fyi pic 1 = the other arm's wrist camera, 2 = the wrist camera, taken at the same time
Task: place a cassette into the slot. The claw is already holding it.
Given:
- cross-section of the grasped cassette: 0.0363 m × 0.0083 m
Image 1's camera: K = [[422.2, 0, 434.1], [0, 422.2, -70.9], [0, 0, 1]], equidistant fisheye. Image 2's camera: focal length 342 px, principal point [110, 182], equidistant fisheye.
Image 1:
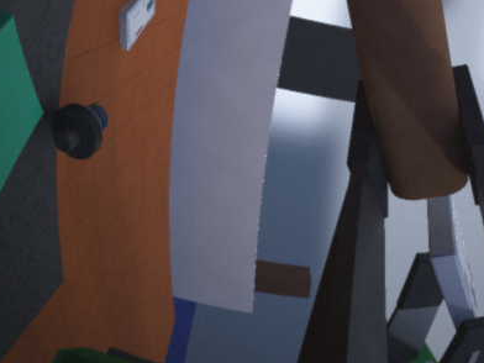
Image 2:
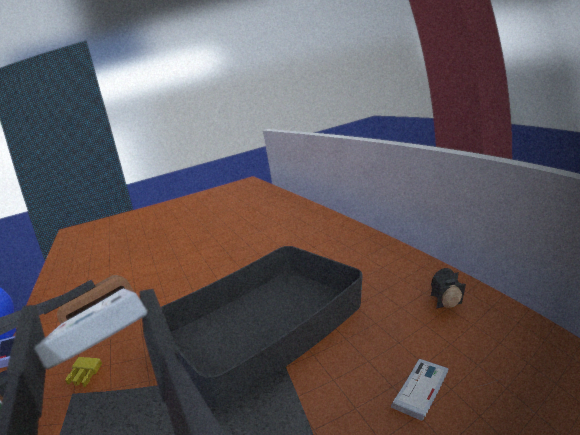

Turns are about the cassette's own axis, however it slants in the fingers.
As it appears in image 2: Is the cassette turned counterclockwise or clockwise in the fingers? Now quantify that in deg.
22° counterclockwise
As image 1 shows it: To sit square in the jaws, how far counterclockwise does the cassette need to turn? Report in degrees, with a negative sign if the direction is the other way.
22
